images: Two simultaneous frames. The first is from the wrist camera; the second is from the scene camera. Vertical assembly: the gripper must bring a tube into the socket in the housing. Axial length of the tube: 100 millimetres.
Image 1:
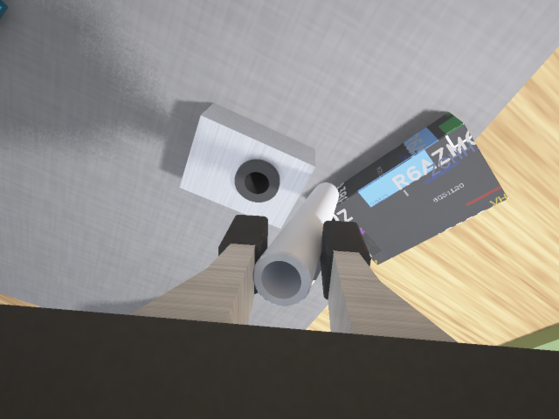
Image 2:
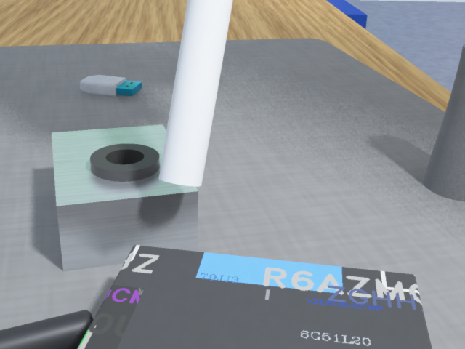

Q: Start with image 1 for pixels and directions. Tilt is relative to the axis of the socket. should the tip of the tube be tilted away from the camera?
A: no

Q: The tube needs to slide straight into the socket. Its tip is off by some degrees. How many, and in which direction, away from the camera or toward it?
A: 18 degrees, away from the camera.

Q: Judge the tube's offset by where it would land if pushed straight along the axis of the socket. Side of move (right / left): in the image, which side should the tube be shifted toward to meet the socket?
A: Left

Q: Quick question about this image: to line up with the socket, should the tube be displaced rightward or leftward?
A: It should be displaced leftward.

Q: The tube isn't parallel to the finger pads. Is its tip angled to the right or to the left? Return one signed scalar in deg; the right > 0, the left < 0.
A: 10
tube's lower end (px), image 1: (325, 195)
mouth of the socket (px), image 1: (256, 183)
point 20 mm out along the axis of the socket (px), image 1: (250, 202)
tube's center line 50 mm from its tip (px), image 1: (312, 220)
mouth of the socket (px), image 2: (125, 156)
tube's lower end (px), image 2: (180, 181)
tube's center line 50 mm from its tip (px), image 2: (207, 20)
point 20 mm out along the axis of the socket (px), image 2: (122, 103)
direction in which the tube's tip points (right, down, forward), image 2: [-0.17, 0.98, 0.10]
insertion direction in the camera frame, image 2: [-0.03, 0.90, 0.43]
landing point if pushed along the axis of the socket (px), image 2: (180, 197)
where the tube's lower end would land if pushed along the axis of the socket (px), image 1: (325, 190)

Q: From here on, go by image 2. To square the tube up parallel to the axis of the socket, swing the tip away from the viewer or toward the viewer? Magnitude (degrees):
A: away, 18°

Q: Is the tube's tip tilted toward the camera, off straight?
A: Yes.

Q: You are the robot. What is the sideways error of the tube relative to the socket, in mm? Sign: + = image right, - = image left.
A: +18.0 mm

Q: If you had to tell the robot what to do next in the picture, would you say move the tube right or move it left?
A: I'd say move it left.

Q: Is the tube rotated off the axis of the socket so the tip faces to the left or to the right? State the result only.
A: left
